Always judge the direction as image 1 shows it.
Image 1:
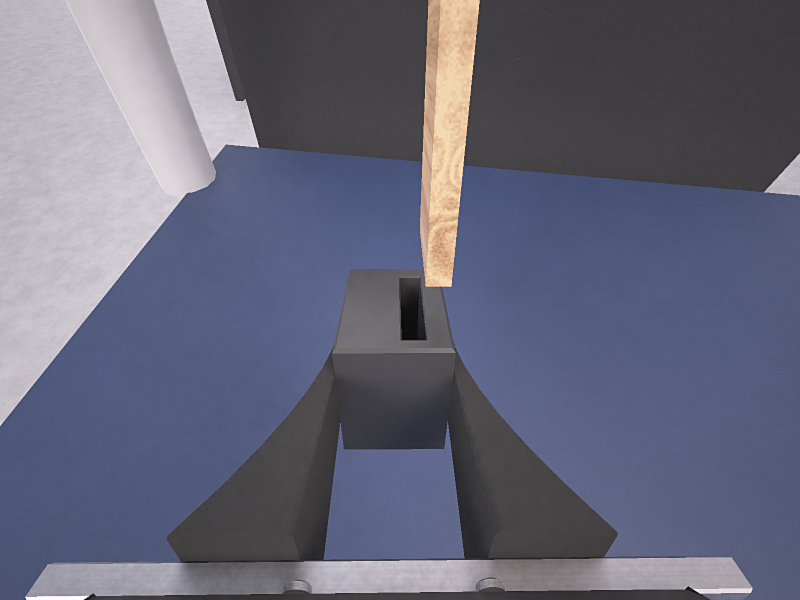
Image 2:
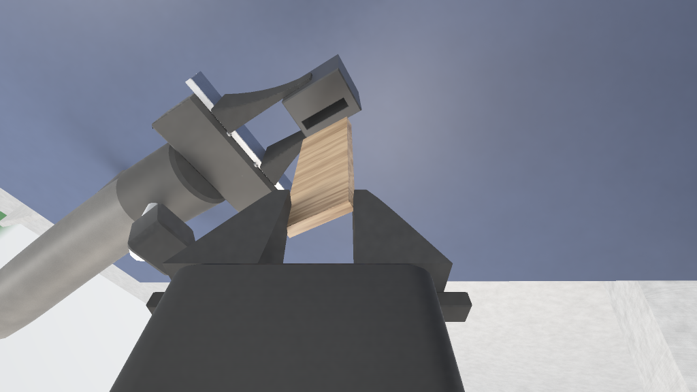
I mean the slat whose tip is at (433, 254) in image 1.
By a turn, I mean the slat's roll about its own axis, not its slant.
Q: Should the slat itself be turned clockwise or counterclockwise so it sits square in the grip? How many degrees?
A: Clockwise, 29°
